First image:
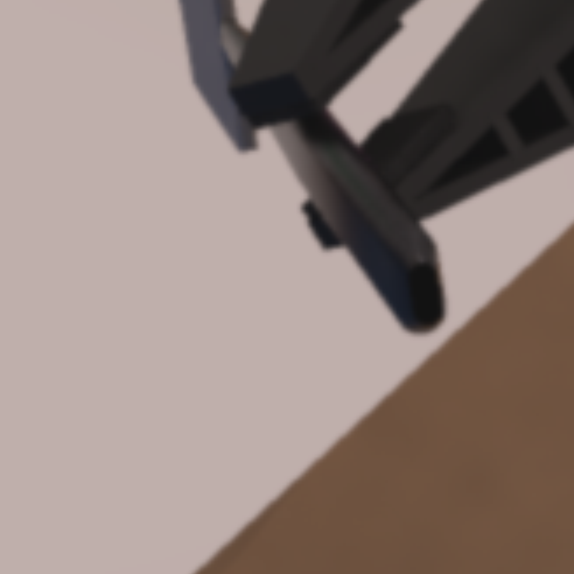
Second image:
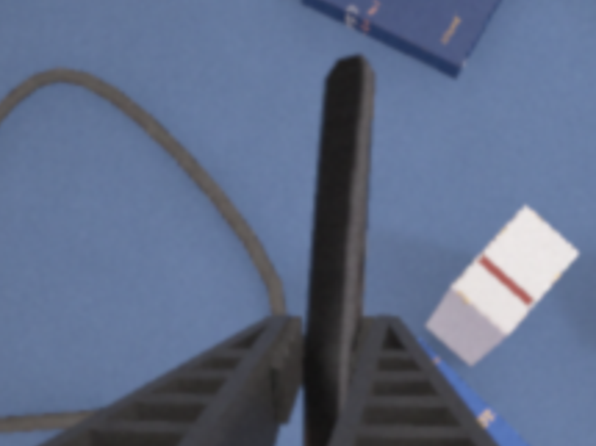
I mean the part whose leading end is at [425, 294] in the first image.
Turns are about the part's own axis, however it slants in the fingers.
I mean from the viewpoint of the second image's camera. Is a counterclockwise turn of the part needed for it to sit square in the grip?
No
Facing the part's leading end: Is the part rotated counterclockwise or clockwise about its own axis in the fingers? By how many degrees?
Clockwise, 21°
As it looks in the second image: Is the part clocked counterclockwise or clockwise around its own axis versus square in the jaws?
Counterclockwise
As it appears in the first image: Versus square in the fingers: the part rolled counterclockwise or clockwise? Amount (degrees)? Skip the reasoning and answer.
Clockwise, 21°
